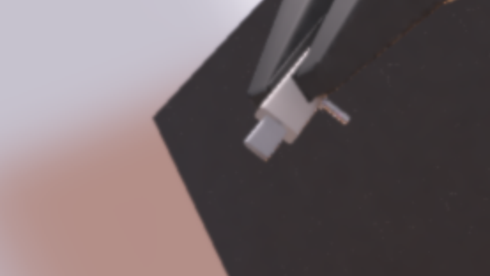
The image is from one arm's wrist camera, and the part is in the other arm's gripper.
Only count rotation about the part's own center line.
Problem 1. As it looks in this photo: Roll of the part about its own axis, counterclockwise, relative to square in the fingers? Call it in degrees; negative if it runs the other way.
23

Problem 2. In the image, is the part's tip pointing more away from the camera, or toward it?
Toward

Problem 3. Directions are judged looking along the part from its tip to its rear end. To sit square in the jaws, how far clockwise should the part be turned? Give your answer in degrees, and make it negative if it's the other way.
23

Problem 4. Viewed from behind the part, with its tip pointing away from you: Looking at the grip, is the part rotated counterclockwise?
No

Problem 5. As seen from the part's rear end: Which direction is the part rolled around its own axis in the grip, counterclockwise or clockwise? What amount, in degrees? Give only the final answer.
Clockwise, 23°
